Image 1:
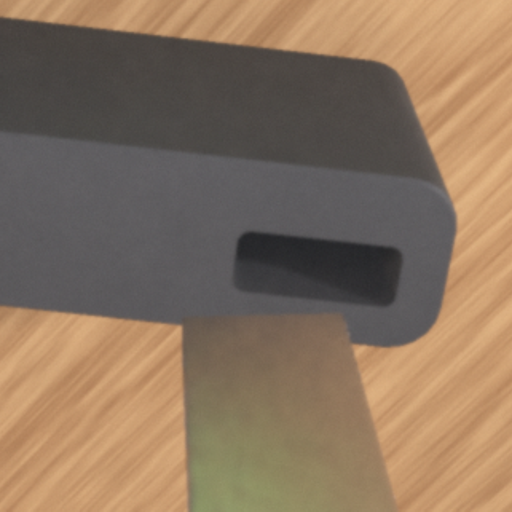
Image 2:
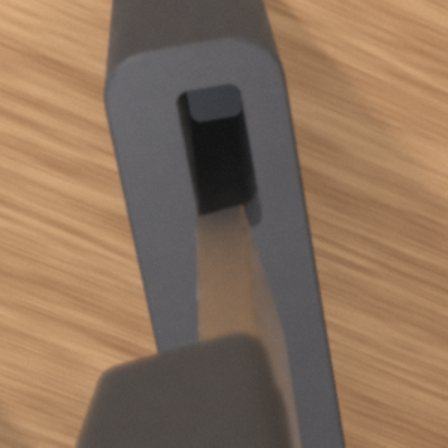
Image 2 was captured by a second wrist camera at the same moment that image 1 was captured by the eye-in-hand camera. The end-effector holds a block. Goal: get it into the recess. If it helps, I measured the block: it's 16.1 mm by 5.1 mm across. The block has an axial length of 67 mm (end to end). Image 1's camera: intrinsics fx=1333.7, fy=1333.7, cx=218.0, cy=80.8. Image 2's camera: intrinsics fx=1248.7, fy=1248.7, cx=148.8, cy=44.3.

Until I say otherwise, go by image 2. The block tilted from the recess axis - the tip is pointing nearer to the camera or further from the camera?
further
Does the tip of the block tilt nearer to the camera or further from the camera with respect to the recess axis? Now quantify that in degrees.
further, 2 degrees
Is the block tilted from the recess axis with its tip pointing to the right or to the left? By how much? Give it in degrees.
right, 1 degree
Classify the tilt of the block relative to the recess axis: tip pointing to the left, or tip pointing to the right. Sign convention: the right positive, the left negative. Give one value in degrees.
+1
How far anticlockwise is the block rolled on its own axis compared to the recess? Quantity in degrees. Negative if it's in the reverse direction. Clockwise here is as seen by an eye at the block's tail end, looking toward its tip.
+7
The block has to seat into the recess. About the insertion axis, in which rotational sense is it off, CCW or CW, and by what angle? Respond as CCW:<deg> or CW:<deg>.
CCW:7
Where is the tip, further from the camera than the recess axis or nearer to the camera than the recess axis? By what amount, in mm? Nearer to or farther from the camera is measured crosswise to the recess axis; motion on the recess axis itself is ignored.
further, 6.6 mm
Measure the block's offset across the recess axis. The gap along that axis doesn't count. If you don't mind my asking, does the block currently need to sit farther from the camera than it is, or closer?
closer
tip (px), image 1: (262, 336)
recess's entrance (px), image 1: (317, 269)
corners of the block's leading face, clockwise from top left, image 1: (181, 315), (343, 311), (341, 357), (181, 361)
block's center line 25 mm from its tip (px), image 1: (285, 487)
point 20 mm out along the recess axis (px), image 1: (331, 364)
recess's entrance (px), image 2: (220, 160)
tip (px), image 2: (240, 276)
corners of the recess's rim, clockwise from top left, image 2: (174, 93), (239, 81), (264, 225), (201, 235)
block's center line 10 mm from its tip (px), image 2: (245, 323)
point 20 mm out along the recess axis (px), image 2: (230, 242)
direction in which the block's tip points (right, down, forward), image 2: [0.03, -0.29, 0.96]
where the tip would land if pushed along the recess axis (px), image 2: (231, 210)
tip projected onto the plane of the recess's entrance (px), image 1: (258, 265)
